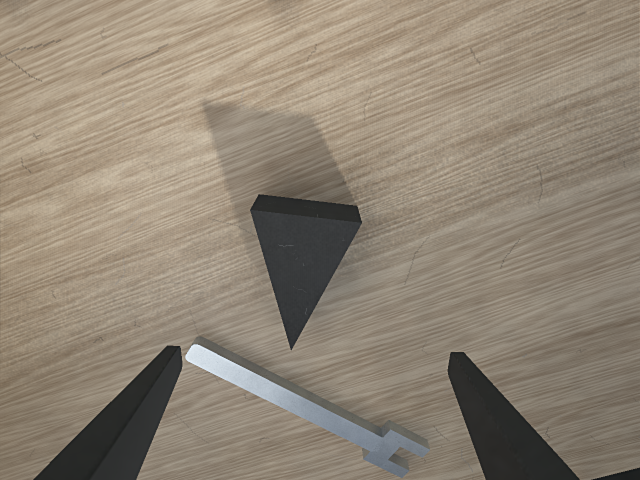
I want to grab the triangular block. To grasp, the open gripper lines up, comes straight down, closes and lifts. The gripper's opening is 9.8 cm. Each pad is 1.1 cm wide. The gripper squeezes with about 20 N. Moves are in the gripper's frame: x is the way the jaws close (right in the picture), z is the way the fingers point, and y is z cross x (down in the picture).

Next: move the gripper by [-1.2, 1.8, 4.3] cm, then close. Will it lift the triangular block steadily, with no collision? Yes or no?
No
